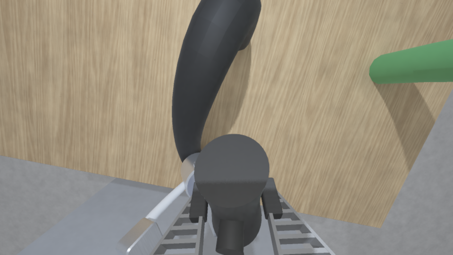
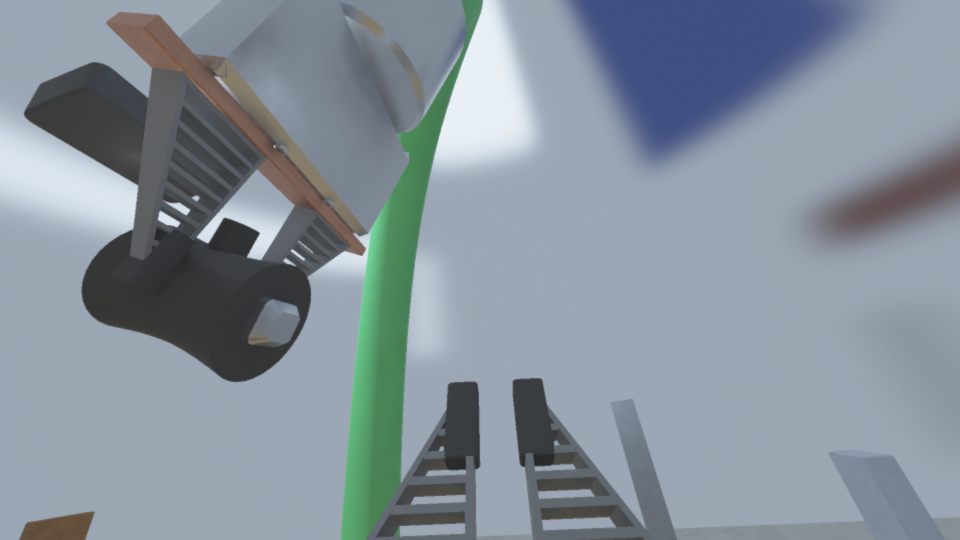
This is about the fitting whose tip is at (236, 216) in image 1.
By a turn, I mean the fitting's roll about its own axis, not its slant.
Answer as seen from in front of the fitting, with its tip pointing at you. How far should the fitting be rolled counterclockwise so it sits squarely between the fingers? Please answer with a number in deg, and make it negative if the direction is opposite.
-8
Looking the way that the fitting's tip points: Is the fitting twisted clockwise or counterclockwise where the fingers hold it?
Clockwise
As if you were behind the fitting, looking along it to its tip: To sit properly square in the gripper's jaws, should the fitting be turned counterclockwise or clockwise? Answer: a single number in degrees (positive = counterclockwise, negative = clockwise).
8
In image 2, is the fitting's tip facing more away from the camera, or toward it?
Toward
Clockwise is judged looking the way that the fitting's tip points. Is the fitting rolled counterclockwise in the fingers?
No
